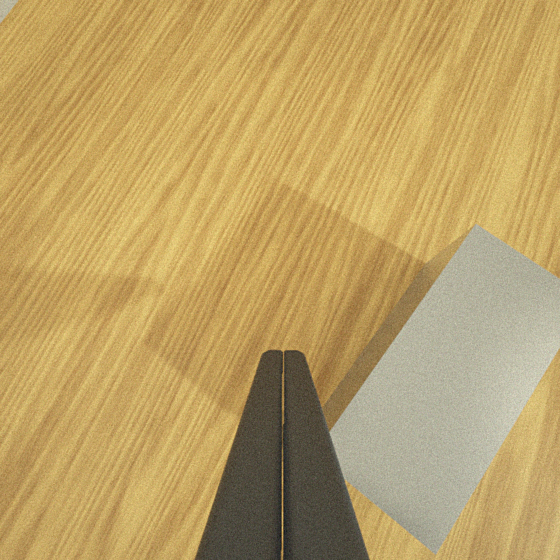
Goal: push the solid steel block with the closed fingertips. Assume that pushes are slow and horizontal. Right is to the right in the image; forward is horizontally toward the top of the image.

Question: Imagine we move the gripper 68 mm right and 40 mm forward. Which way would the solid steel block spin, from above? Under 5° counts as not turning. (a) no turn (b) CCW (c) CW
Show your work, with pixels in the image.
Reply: The push goes from (283, 354) to (491, 230).
In the image, it goes mostly right.
The center of mass is at (429, 372). Projected to the push's height, it's at (448, 372).
The push's line passes above the center of mass.
Pushing right, above the center of mass, turns it clockwise.
Answer: c

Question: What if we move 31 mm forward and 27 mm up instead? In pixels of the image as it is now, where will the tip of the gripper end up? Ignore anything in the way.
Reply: (282, 225)

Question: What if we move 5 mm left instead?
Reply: (265, 354)
